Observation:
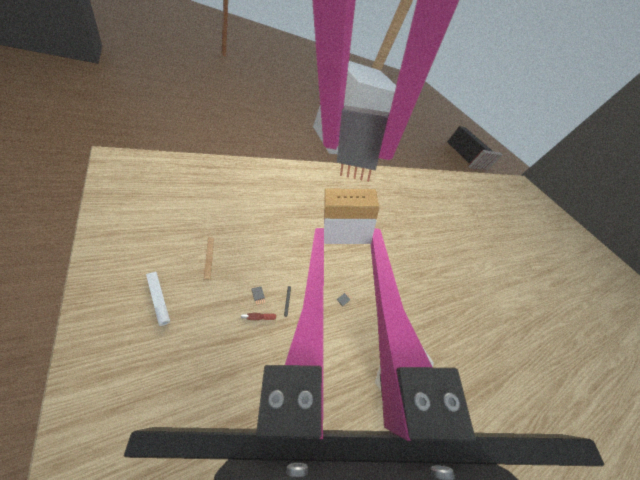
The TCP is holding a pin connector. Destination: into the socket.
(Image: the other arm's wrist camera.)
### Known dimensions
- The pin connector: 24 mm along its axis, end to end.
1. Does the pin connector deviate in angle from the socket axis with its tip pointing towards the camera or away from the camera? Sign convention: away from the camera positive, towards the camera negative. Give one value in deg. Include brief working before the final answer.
Tip at (354, 178)
20 mm back along its center line: (363, 124)
If it were straight, that would be at (361, 122)
The difference has a component of 0.9 px towards the camera
At about 1.42 px/mm, that's 0.9 / 1.42 = 0.6 mm
Its rear end leans asin(0.6 / 20) = 2° that way, so its tip points away from the camera
So: 2

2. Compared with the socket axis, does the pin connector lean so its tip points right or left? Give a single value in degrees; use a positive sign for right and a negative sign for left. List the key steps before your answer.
Tip at (354, 178)
20 mm back along its center line: (363, 124)
If it were straight, that would be at (361, 122)
The difference has a component of 2.4 px right
At about 3.29 px/mm, that's 2.4 / 3.29 = 0.7 mm
Its rear end leans asin(0.7 / 20) = 2° that way, so its tip points left
So: -2

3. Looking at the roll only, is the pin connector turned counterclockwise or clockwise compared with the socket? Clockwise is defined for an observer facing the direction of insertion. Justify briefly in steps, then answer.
Across its tip, its midline runs from (340, 175) to (369, 181)
Matched to the socket, that would run from (339, 177) to (369, 178)
So it's rolled about 16° clockwise
So: clockwise

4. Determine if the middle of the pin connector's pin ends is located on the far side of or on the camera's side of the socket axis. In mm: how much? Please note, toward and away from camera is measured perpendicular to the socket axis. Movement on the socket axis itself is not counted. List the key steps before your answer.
Tip at (354, 178), socket at (351, 196)
Gap along the axis ≈ 11.1 mm
Pushed straight in, it lands at (351, 201)
Its miss has a component of 4.6 px towards the camera
Scale that way ≈ 1.57 px/mm
Offset = 4.6 / 1.57 = 2.9 mm
So: 2.9 mm to the camera's side

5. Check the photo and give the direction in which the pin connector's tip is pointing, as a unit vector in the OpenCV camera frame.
[-0.03, 0.63, 0.78]
